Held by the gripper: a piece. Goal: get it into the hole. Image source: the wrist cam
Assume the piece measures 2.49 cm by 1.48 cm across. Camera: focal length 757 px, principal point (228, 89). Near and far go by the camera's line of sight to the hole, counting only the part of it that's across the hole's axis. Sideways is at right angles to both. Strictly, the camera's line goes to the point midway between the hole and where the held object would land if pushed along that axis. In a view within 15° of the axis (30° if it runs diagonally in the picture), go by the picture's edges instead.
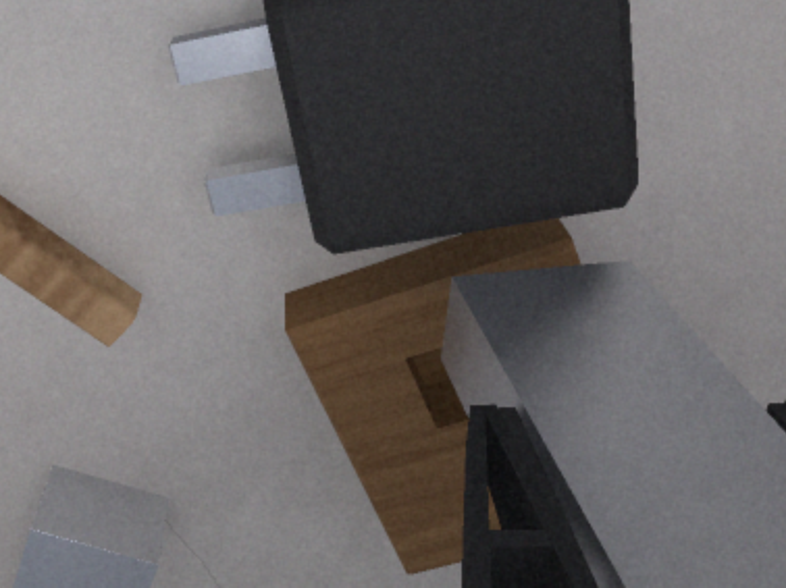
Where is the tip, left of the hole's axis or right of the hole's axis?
right

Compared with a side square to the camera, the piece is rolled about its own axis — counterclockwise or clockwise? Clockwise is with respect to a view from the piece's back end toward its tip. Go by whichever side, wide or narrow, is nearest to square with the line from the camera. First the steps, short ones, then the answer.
Across its tip, its midline runs from (445, 318) to (618, 302)
Square to the camera, that would run from (454, 353) to (614, 265)
So it's rolled about 33° clockwise
Answer: clockwise

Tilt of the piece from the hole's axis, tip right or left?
left

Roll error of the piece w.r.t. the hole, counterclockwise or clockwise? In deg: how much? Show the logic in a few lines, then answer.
Across its tip, its midline runs from (445, 318) to (618, 302)
Matched to the hole, that would run from (449, 344) to (618, 275)
So it's rolled about 23° clockwise
Answer: 23 degrees clockwise

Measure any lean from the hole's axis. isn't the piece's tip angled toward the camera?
yes

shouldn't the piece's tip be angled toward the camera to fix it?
no

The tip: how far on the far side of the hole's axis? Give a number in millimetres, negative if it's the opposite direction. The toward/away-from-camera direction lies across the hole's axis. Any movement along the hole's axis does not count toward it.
-21.0

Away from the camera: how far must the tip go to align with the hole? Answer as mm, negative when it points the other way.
21.0

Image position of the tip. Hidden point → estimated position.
(533, 310)

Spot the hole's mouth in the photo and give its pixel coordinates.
(496, 372)

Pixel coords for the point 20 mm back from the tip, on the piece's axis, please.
(613, 431)

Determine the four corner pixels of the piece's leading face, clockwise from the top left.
(451, 276), (629, 260), (607, 341), (440, 358)

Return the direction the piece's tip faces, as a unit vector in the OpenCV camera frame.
[-0.11, -0.44, 0.89]

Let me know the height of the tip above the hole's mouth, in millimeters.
14.1

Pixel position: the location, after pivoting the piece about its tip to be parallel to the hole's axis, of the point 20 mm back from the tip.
(588, 419)

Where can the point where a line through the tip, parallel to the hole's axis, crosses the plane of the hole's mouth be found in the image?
(504, 254)
